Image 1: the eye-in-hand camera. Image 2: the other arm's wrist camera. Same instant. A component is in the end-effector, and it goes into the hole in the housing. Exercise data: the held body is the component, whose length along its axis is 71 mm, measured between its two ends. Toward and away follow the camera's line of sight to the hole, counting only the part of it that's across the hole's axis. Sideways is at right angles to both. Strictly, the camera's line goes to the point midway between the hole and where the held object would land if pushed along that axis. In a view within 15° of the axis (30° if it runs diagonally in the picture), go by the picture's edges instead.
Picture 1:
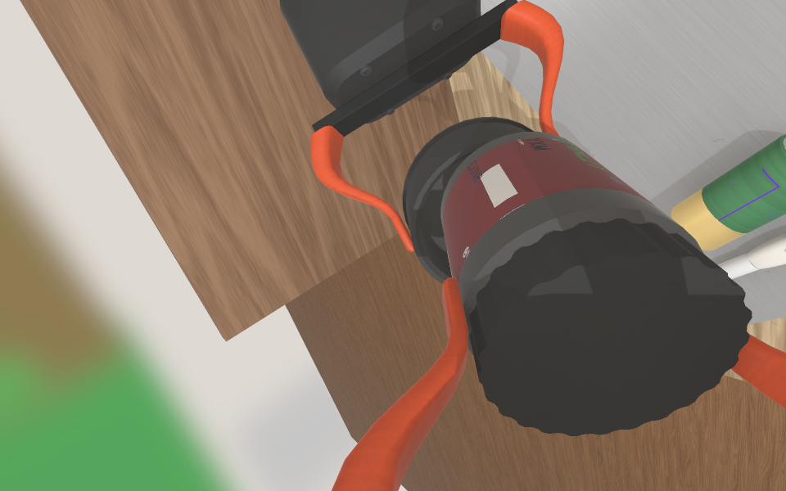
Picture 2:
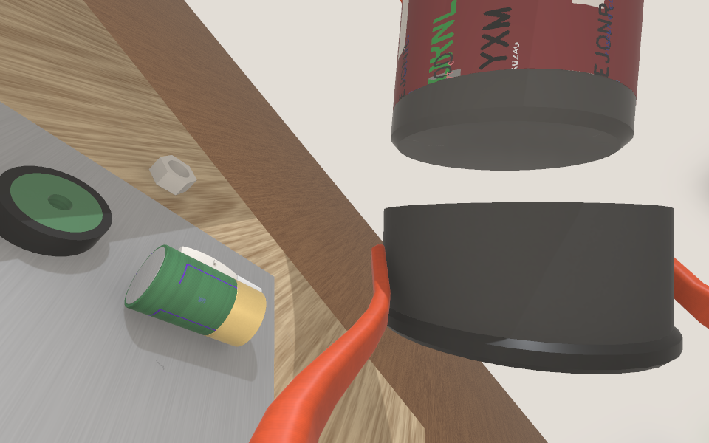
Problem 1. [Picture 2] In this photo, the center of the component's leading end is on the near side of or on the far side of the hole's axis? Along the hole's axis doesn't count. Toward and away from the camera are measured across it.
near side
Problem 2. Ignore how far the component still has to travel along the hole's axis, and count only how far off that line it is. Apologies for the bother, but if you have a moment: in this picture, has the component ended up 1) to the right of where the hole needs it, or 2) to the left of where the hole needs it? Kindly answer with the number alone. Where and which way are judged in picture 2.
2
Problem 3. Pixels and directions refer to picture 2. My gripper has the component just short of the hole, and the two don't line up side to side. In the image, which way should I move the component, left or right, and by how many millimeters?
Right, 2.8 mm
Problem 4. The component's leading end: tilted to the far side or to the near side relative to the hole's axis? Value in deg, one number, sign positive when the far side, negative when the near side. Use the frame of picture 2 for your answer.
-1.6
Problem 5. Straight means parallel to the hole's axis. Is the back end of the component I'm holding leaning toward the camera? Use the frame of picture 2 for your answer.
No.
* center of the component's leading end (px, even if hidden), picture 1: (516, 206)
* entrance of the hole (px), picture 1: (497, 225)
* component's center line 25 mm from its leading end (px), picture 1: (537, 241)
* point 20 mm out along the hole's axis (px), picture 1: (512, 249)
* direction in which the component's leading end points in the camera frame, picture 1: [0.02, -0.52, 0.85]
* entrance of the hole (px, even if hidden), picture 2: (506, 211)
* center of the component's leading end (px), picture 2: (496, 152)
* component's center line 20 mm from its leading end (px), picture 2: (502, 75)
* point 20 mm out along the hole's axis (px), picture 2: (507, 142)
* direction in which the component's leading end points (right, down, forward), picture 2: [-0.09, 1.00, -0.02]
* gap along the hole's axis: 14.4 mm
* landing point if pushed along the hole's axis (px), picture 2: (495, 208)
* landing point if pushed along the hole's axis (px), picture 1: (504, 191)
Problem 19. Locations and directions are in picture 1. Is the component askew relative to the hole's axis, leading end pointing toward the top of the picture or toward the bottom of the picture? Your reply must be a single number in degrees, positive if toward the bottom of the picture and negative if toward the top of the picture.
-2.0
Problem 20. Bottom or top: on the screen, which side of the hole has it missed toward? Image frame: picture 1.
top
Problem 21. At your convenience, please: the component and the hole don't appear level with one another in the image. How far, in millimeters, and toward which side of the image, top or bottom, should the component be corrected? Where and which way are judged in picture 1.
Toward the bottom, 14.8 mm
